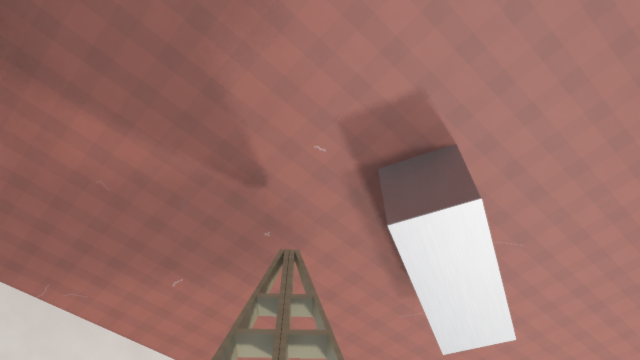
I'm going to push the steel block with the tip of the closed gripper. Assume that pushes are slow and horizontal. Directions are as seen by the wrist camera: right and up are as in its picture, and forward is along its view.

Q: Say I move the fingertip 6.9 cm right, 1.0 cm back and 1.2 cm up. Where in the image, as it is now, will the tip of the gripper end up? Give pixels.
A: (490, 224)

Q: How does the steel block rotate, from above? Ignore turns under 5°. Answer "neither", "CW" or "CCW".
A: CW
